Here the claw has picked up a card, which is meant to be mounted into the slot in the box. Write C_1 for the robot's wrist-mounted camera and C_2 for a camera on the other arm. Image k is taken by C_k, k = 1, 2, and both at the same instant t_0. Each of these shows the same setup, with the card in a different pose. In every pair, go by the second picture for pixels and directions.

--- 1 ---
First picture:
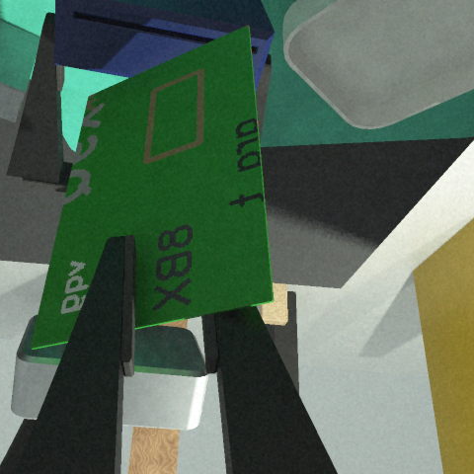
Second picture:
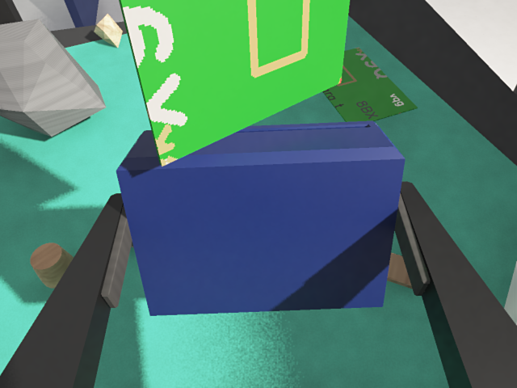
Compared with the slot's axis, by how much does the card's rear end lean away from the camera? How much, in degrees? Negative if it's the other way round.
-12

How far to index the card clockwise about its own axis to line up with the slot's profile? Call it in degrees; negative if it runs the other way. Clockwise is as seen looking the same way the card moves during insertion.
+38

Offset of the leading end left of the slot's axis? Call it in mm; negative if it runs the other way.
-0.1

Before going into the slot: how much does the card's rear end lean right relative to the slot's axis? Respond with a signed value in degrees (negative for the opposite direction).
0

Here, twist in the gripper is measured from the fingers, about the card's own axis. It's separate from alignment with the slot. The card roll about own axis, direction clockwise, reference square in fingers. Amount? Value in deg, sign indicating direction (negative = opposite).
-27

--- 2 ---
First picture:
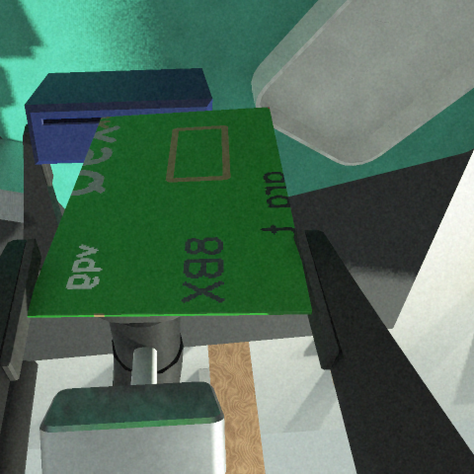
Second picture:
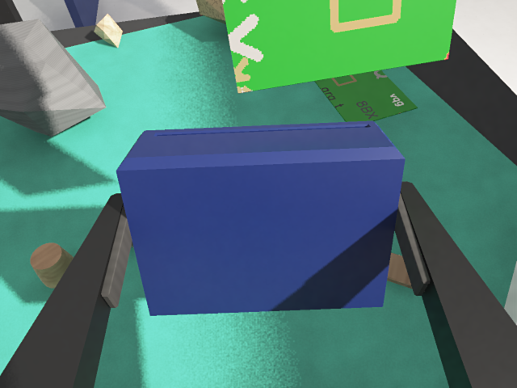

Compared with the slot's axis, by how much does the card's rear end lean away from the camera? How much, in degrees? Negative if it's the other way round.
-8

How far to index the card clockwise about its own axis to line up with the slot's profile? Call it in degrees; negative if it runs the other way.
+4

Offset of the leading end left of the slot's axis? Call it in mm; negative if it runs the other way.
-20.4

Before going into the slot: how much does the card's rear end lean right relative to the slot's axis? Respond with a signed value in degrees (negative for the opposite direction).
-5

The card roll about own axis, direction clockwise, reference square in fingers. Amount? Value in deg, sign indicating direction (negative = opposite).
-4

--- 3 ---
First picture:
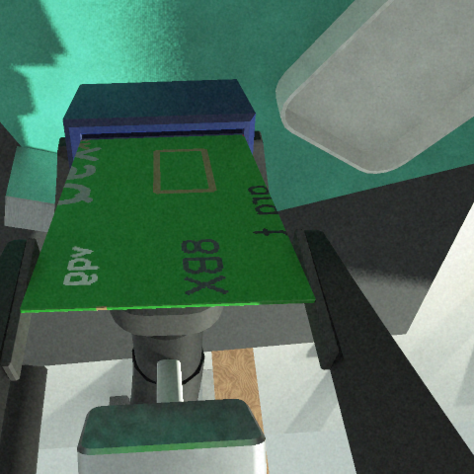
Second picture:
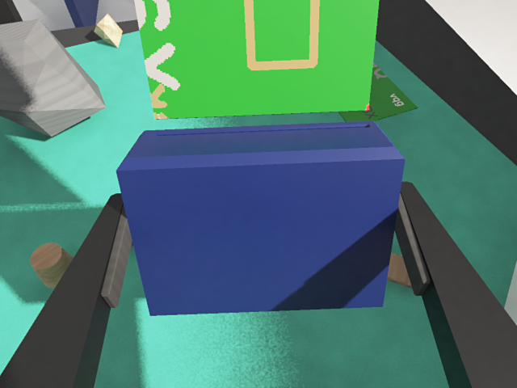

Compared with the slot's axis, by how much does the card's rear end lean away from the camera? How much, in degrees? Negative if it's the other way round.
0

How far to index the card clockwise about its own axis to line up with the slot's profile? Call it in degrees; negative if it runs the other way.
0

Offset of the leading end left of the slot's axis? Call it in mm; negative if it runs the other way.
0.0

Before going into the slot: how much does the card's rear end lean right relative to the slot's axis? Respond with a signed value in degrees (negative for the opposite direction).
0

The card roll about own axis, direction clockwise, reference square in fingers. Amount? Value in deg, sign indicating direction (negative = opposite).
0
